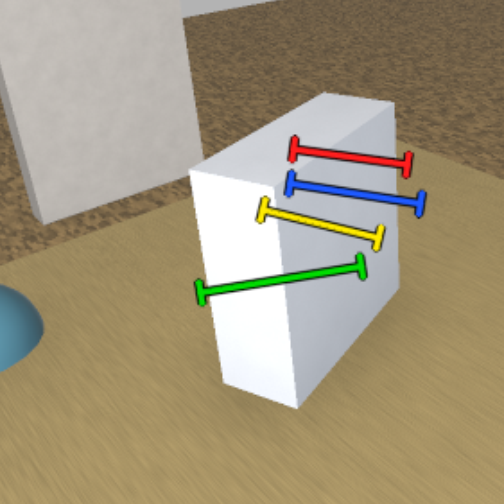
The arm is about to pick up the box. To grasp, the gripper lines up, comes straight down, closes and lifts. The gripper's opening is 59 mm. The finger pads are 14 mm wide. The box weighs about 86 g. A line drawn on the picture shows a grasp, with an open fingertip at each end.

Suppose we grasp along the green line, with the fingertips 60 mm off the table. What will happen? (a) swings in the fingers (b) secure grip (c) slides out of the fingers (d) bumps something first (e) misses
c
